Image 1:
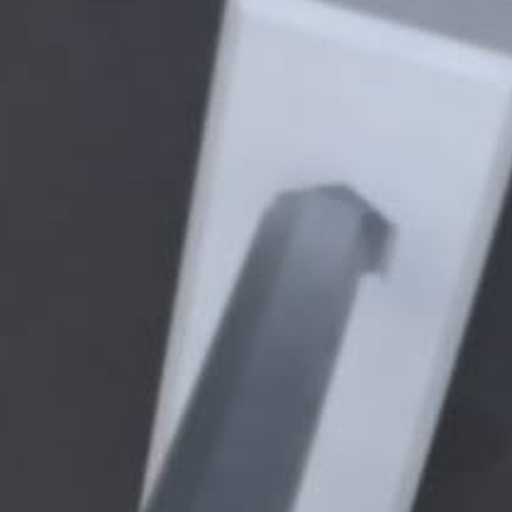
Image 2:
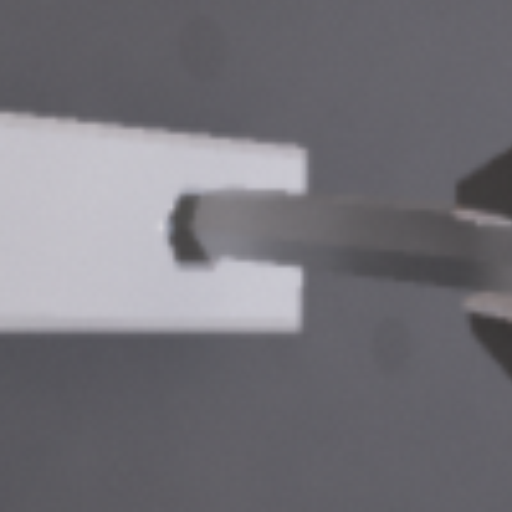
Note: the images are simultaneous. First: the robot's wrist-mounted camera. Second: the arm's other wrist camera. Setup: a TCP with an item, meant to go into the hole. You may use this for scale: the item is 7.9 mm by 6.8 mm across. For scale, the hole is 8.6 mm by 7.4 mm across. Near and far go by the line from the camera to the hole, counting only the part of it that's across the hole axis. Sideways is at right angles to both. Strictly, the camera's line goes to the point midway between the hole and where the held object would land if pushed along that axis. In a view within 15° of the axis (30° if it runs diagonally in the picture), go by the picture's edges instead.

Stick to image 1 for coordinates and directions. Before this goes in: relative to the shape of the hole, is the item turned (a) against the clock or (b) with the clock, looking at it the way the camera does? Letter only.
a
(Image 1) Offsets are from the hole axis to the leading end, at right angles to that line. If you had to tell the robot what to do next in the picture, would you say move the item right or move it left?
I'd say move it right.
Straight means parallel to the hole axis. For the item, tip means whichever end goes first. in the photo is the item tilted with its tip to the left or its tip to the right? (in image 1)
left
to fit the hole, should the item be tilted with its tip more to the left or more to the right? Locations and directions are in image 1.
right
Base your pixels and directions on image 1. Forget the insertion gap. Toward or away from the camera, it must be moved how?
Away from the camera
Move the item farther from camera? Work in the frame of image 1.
Yes
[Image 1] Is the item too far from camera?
No
